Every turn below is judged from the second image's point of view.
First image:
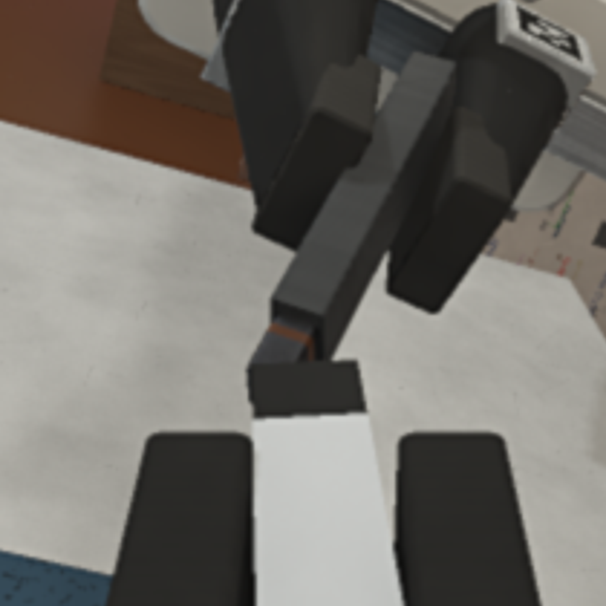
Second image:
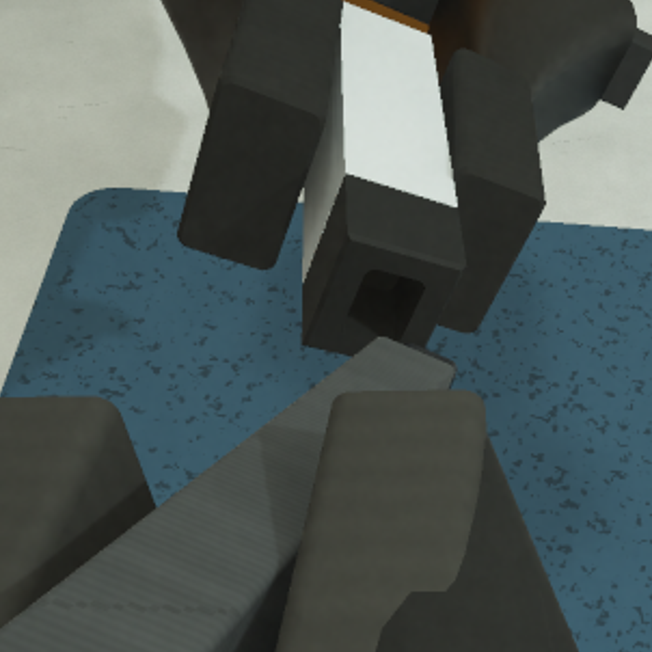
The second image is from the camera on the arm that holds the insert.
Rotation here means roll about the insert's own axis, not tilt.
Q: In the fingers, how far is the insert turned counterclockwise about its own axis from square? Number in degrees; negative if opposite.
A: -23
